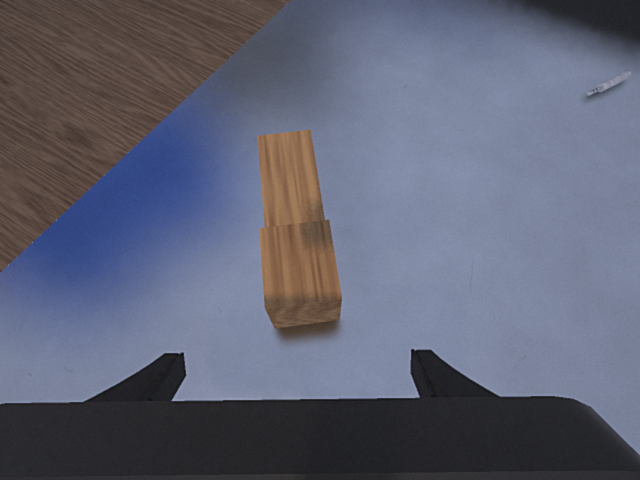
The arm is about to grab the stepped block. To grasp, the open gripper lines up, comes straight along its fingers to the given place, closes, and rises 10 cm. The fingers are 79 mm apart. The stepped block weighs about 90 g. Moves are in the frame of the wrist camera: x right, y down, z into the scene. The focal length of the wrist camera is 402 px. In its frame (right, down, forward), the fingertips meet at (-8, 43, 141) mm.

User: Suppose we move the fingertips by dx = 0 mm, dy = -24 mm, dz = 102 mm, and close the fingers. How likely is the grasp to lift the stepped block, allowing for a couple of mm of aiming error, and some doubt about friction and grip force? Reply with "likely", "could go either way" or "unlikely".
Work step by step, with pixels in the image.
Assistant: Open fingertips: (240, 272) and (371, 270)
Their height above the table: 40 mm
Way in: clear.
The fingers overlap it by 12 mm from their tips.
Width at the pads: 45 mm
Once gripped, the pads press on it about 10° from head-on.
Weight: about 90 g
Center of mass: (297, 246)
The pads can hold that.
Answer: likely

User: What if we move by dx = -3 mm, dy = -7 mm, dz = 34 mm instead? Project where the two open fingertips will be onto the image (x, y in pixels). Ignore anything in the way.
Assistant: (204, 324) and (385, 322)

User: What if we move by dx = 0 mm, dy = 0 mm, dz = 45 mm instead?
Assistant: (217, 333) and (388, 331)

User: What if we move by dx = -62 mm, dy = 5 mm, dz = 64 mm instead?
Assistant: (106, 334) and (261, 331)

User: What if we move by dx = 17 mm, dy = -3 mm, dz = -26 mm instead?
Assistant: (212, 382) and (489, 379)

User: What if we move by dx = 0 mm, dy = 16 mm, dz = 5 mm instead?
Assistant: (189, 404) and (407, 401)

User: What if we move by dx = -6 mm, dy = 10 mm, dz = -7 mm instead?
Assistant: (159, 399) and (396, 396)

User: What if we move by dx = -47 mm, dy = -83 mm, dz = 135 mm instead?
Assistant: (182, 182) and (297, 180)

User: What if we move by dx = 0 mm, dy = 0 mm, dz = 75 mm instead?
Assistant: (232, 320) and (379, 318)
